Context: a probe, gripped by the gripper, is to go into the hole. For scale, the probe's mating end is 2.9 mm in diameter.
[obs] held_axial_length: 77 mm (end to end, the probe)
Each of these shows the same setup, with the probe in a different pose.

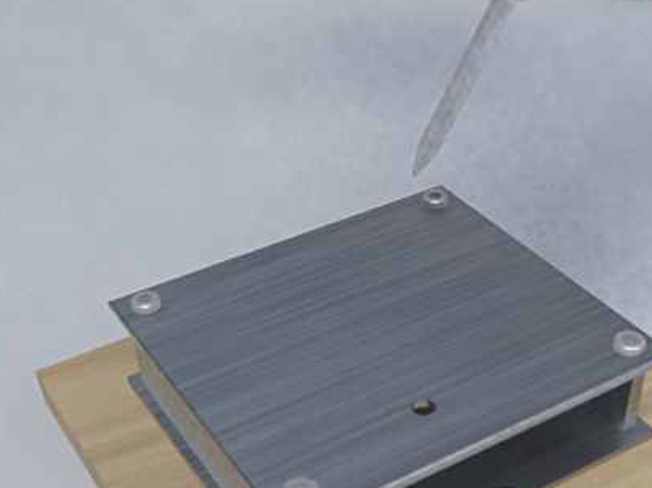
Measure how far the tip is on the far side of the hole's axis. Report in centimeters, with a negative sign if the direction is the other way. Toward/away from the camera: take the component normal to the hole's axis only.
0.29

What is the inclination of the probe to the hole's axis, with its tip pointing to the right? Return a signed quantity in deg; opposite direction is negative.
-26

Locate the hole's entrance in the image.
(423, 407)

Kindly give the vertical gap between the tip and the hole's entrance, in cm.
3.93 cm

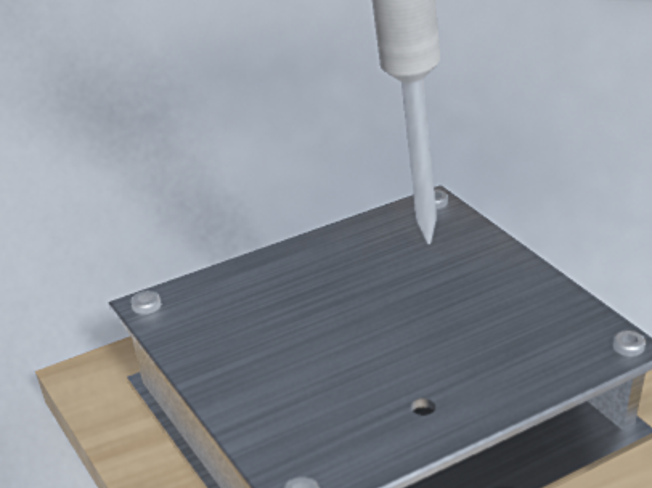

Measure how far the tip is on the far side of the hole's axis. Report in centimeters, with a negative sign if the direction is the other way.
0.72

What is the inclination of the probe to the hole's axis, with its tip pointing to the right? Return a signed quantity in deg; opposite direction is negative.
6

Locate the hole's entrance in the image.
(423, 407)

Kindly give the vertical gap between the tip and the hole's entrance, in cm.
2.62 cm

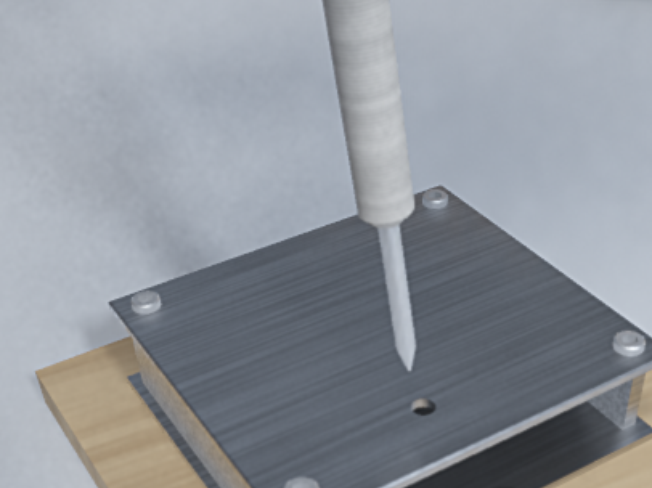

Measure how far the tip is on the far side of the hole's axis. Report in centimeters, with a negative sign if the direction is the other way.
-0.14

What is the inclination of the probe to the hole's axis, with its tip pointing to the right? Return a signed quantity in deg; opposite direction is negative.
7

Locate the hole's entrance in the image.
(423, 407)

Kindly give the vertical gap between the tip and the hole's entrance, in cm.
0.89 cm

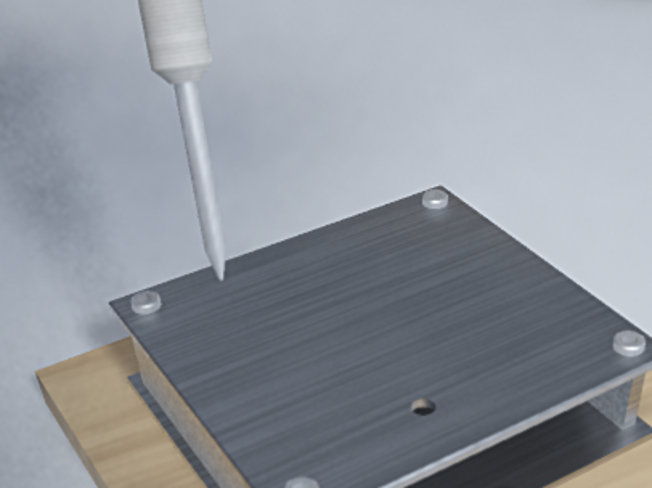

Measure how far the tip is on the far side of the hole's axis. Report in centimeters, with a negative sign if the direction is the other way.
-0.31

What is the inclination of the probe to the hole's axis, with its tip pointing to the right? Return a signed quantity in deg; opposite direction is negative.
4

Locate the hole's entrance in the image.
(423, 407)

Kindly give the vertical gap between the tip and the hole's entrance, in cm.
2.88 cm

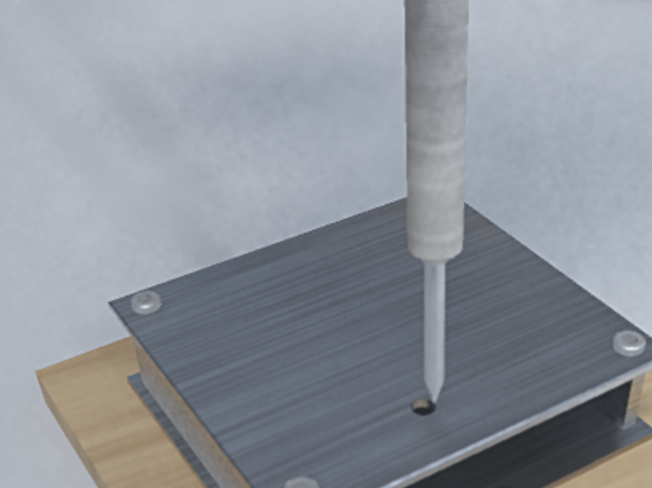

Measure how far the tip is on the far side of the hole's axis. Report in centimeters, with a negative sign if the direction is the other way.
-0.06

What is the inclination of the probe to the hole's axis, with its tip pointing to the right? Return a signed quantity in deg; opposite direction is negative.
1

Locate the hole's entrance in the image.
(423, 407)

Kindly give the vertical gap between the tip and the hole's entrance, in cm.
0.16 cm

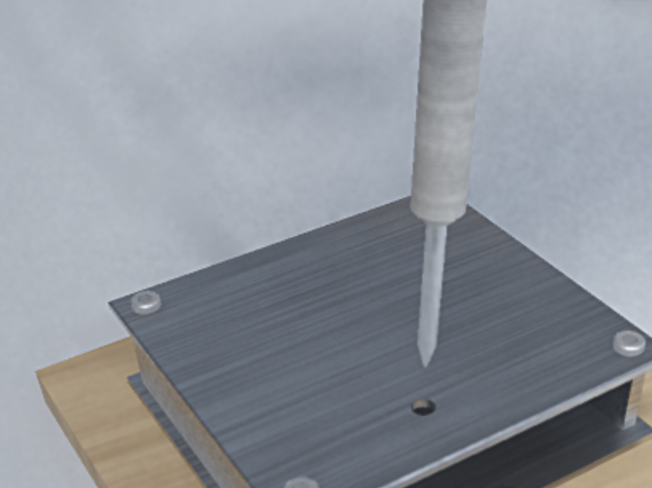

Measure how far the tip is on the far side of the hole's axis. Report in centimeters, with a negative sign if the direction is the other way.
0.29

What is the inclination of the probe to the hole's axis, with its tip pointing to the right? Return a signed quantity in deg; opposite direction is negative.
-3

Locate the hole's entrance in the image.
(423, 407)

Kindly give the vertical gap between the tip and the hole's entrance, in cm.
0.62 cm

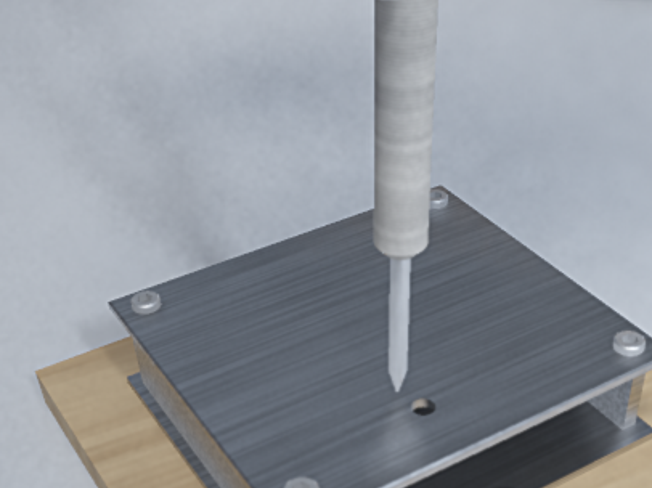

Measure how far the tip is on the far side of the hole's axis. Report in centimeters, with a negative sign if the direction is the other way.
0.31

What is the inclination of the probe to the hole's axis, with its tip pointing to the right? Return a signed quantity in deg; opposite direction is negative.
-1

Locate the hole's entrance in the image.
(423, 407)

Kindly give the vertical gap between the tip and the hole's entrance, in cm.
0.08 cm

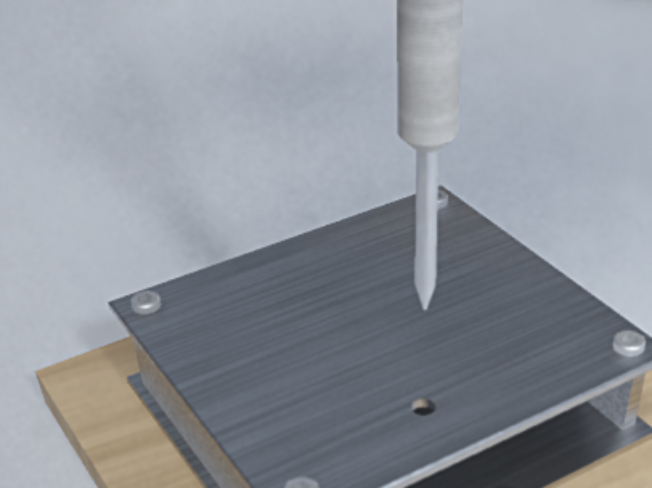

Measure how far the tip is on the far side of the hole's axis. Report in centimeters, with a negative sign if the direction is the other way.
0.00

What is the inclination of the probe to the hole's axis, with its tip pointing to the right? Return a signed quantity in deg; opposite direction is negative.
0

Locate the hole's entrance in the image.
(423, 407)

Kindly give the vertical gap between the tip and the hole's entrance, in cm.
1.95 cm
